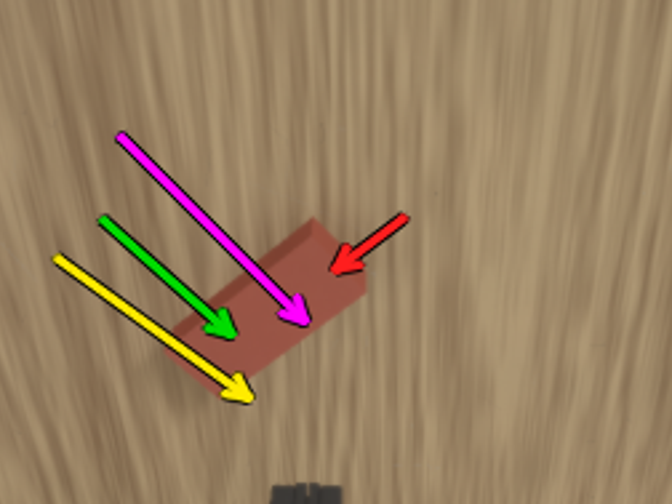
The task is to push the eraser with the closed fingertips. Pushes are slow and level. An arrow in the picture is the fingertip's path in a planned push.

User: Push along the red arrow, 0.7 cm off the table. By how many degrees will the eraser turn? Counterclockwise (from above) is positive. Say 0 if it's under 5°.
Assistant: 0
